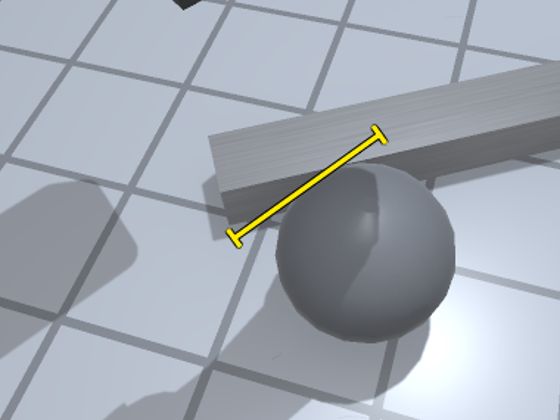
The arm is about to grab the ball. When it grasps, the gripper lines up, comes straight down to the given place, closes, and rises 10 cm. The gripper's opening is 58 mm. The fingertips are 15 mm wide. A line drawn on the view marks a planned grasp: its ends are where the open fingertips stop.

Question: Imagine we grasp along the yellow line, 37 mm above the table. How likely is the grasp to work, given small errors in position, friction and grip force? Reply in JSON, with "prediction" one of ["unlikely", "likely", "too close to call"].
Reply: {"prediction": "unlikely"}
